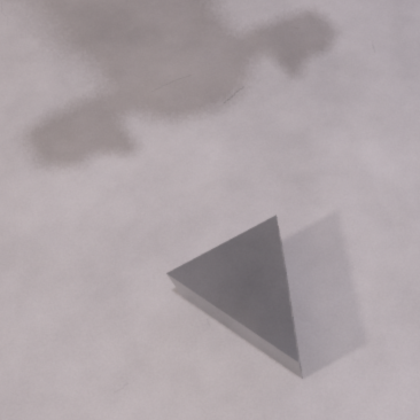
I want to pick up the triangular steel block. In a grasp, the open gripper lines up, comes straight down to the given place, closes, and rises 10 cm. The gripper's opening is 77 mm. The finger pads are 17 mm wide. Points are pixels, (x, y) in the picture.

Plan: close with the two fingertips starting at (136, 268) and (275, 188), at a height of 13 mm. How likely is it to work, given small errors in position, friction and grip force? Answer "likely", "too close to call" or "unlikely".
unlikely
